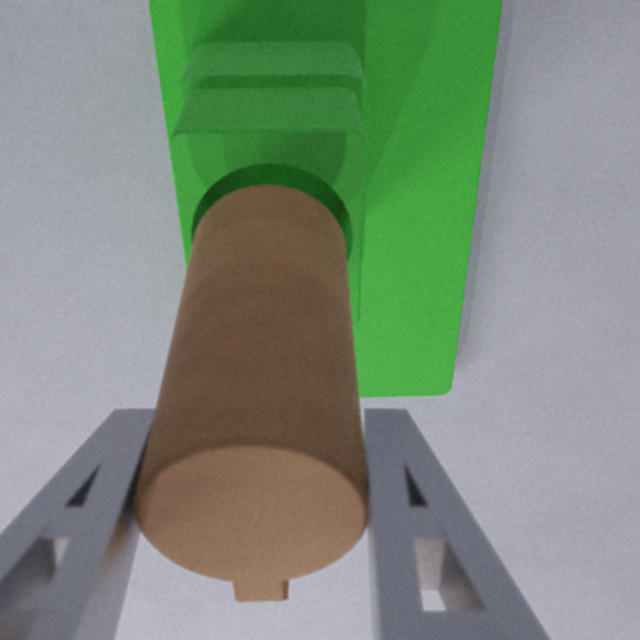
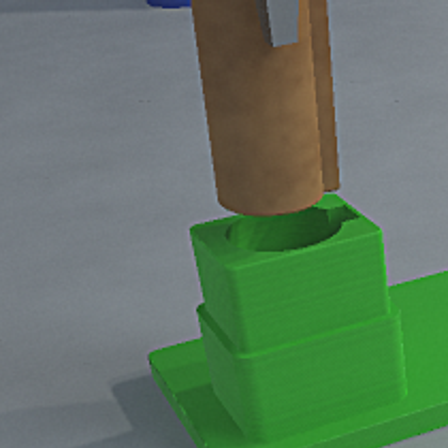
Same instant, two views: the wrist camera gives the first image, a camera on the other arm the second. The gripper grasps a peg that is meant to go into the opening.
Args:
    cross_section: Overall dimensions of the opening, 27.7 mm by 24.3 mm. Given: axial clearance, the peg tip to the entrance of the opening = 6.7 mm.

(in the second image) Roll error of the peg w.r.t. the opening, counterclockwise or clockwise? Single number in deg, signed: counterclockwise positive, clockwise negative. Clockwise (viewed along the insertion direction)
-0.3
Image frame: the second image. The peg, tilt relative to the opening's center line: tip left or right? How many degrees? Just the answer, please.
left, 2.8°
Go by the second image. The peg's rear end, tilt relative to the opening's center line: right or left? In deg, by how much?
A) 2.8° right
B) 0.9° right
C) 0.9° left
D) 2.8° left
A
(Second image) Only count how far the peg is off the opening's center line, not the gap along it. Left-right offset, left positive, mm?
2 mm
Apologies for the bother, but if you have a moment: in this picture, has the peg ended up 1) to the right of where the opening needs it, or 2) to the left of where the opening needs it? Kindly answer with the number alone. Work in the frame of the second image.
2
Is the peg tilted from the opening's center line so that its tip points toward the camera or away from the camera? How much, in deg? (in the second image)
toward, 0.6°
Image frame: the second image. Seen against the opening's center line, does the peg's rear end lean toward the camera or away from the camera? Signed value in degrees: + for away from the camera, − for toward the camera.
+0.6
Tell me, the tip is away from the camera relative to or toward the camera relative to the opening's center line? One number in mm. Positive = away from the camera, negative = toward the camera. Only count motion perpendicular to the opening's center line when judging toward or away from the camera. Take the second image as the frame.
-1
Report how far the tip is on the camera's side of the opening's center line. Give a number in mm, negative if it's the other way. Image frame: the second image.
+1
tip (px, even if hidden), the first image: x=270, y=251
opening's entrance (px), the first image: x=272, y=239
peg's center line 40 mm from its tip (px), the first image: x=256, y=475
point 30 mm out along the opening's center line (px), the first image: x=265, y=365
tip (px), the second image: x=270, y=198
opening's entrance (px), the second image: x=284, y=228
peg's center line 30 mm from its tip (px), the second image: x=253, y=41
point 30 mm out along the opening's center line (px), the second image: x=261, y=77
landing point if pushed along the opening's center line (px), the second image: x=275, y=230
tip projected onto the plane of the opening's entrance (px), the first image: x=271, y=229
